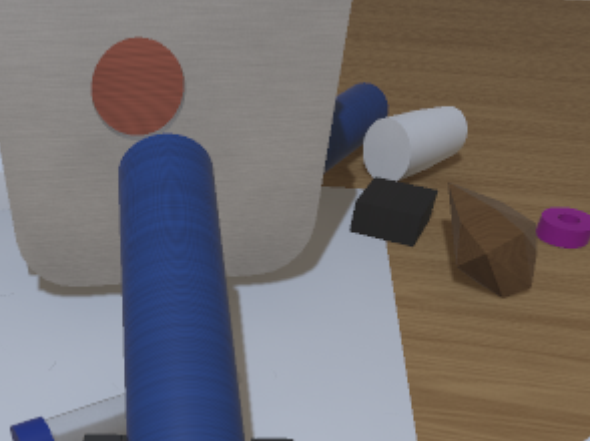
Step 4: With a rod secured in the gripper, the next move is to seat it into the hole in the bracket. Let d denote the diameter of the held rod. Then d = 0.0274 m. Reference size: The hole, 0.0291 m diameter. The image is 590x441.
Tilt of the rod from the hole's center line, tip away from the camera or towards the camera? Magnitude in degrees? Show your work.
If it were straight, the rod would be seen about 24° from end-on
It's seen about 41° from end-on
Its back end leans 41 - 24 = 17° away from the camera, so its tip points towards the camera
So: Towards, 17°
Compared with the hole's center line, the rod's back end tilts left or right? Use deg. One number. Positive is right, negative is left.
-9
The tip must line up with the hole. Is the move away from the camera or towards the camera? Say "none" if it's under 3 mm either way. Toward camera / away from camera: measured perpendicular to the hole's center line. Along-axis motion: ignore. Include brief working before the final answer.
Tip at [165, 169], hole at [138, 91]
Gap along the axis ≈ 31.5 mm
Pushed straight in, it lands at [153, 128]
Its miss has a component of 39.7 px away from the camera
Scale that way ≈ 3.37 px/mm
Offset = 39.7 / 3.37 = 11.8 mm
So: Towards
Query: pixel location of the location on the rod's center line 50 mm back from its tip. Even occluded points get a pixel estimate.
[175, 309]
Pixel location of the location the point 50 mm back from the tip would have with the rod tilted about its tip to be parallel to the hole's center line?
[191, 258]
